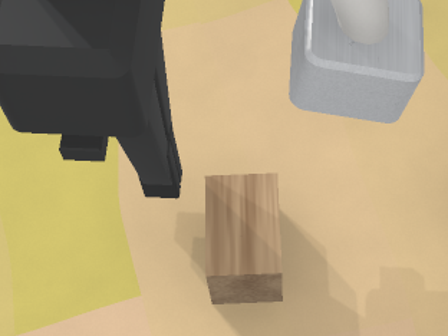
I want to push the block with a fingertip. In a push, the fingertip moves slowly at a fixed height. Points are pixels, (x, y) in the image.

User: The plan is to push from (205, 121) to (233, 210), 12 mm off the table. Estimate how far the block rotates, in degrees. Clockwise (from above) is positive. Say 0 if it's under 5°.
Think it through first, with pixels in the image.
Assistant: In the image, it goes mostly down.
The center of mass is at (244, 239).
The push's line passes through the center of mass.
Pushing down, through the center of mass, slides it with almost no turn.
Answer: 0
